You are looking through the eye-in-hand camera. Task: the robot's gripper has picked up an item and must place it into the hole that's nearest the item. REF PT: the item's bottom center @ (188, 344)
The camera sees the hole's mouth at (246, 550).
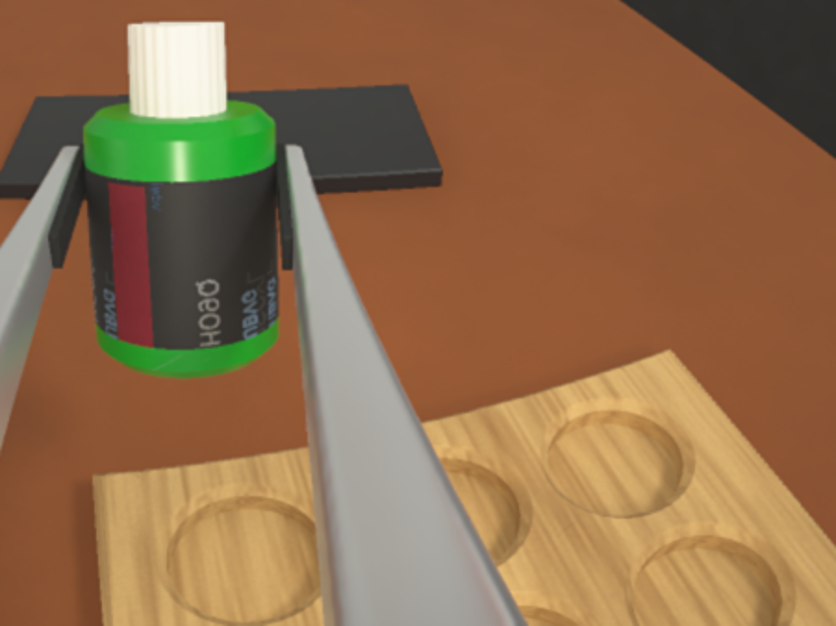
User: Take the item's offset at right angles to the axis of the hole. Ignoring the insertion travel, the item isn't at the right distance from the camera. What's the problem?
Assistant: It's too far from the camera.
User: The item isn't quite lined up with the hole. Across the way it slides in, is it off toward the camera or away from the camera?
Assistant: away
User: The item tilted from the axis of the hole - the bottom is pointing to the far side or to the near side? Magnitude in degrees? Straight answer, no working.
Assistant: Near side, 19°
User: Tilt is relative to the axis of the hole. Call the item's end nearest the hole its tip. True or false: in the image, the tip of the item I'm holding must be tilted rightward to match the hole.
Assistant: True
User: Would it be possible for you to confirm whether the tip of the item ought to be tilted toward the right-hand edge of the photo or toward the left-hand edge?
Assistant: It ought to be tilted toward the right-hand edge.
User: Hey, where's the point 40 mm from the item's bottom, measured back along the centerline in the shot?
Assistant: (177, 78)
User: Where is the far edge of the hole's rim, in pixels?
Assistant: (238, 490)
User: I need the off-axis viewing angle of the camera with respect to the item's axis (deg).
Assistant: 66°
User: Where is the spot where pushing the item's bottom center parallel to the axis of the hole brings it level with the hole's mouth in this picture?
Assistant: (209, 521)
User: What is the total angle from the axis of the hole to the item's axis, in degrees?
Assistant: 19°
